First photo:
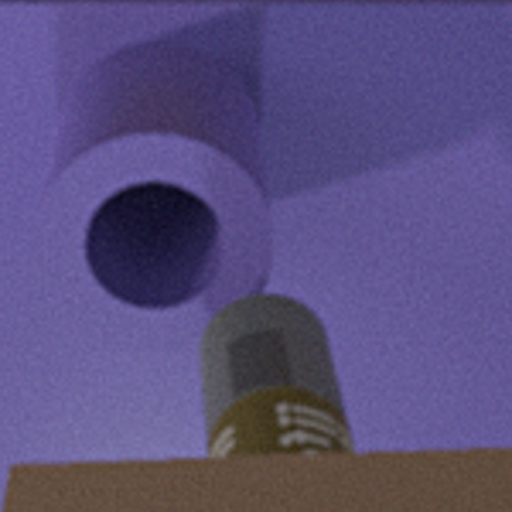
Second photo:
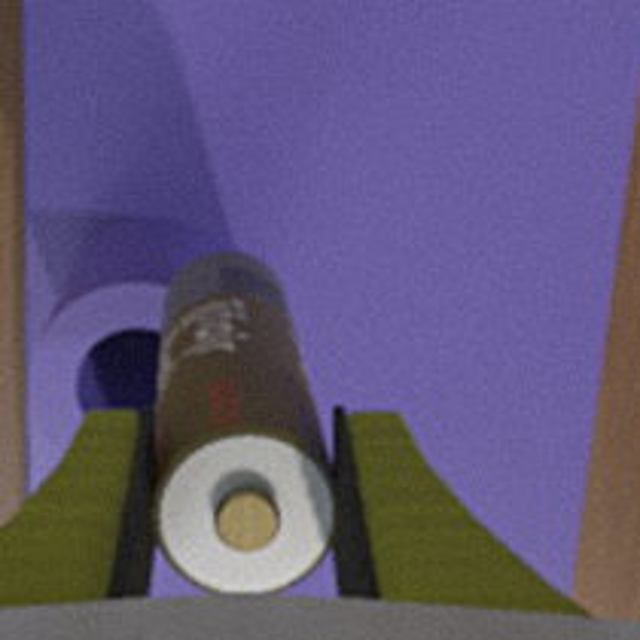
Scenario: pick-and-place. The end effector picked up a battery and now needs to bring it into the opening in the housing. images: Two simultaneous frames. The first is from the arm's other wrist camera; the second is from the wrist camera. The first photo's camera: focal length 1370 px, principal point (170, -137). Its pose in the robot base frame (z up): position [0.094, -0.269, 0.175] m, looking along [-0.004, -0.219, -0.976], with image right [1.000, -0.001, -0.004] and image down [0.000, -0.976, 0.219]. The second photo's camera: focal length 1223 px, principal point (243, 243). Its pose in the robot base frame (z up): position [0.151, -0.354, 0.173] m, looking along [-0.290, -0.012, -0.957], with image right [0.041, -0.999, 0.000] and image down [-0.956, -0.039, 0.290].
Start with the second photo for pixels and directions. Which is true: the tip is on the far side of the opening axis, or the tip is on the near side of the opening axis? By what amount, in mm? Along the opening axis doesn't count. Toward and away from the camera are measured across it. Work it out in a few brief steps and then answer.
The second photo: tip at (225, 309), opening at (139, 388)
The first photo: tip at (263, 348), opening at (154, 246)
Let g be the gap along the axis, d the offset away from the second photo's camera, and s the offset to the right in the second photo
s ≈ 8.8 mm
In the second photo it looks -10.6 mm out along the axis: 0.41 g + 0.91 d - 0.07 s = -10.6
In the first photo it looks 10.5 mm out along the axis: 0.47 g - 0.06 d + 0.88 s = 10.5
Solving: g = 4.2 mm, d = -12.9 mm
Final answer: 12.9 mm to the near side
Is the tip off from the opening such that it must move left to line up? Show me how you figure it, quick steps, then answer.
Tip at (225, 309), opening at (139, 388)
Gap along the axis ≈ 4.3 mm
Pushed straight in, it lands at (226, 297)
Its miss has a component of 73.9 px right
Scale that way ≈ 8.41 px/mm
Offset = 73.9 / 8.41 = 8.8 mm
Final answer: yes
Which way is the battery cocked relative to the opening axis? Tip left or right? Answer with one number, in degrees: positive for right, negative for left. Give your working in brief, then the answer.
Tip at (225, 309)
50 mm back along its center line: (246, 515)
If it were straight, that would be at (216, 537)
The difference has a component of 27.0 px right
At about 13.32 px/mm, that's 27.0 / 13.32 = 2.0 mm
Its rear end leans asin(2.0 / 50) = 2° that way, so its tip points left
Final answer: -2
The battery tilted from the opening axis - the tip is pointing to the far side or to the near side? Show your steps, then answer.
Tip at (225, 309)
50 mm back along its center line: (246, 515)
If it were straight, that would be at (216, 537)
The difference has a component of 24.1 px to the near side
At about 11.89 px/mm, that's 24.1 / 11.89 = 2.0 mm
Its rear end leans asin(2.0 / 50) = 2° that way, so its tip points to the far side
Final answer: far side
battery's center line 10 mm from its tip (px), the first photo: (273, 408)
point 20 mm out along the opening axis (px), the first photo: (151, 348)
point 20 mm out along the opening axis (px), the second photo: (124, 464)
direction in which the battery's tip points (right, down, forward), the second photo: [-0.05, -0.26, 0.97]
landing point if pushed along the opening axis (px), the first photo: (261, 327)
